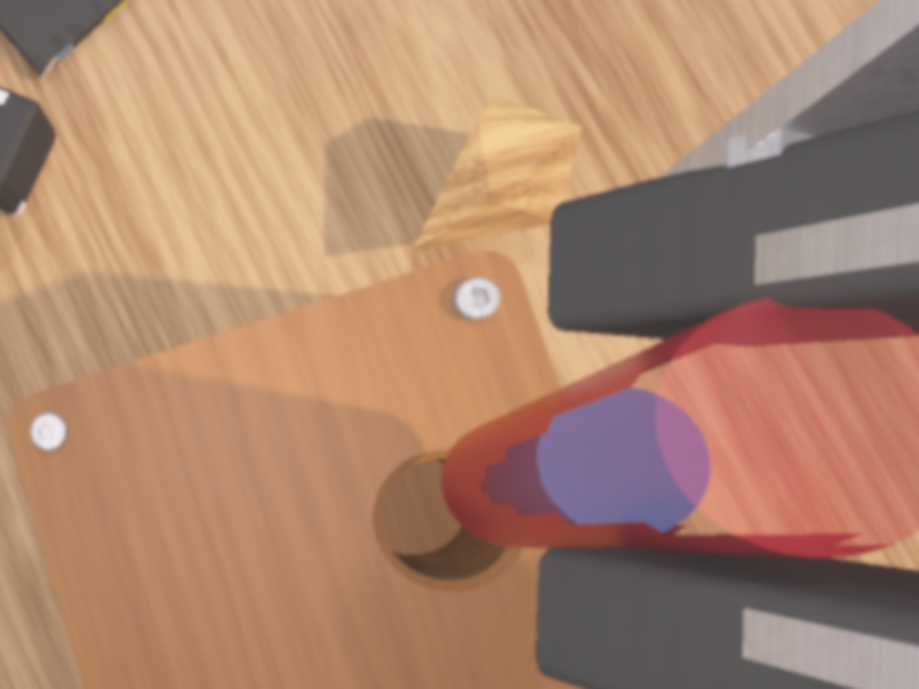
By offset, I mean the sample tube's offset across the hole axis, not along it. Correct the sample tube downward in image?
Yes
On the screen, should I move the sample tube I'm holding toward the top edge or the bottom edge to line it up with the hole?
bottom
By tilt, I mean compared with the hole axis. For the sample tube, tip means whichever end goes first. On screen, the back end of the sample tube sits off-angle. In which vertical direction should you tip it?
Down
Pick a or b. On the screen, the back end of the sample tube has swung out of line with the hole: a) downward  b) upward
b
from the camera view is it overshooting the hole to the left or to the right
to the right
